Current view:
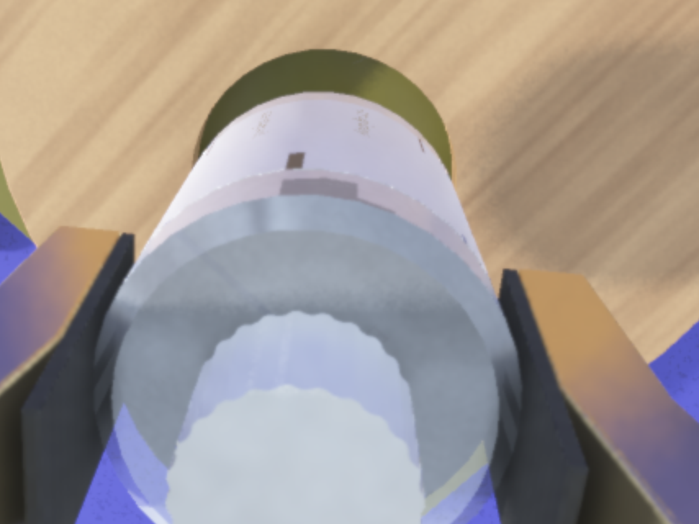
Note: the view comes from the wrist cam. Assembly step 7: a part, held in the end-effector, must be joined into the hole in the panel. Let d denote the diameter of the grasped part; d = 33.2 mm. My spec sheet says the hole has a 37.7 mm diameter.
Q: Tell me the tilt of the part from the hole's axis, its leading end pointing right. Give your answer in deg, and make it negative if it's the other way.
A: 0
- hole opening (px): [322, 182]
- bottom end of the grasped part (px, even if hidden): [319, 223]
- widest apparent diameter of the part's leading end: 238 px
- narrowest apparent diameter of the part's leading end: 226 px
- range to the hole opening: 14.1 cm
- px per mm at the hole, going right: 7.1
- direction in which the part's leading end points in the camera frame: [0.09, -0.27, 0.96]

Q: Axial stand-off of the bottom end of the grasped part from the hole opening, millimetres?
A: Unclear when looking along the axis: about 18 to 33 mm. A look from the side would help.
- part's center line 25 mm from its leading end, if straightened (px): [312, 298]
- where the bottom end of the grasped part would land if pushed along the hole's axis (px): [323, 181]
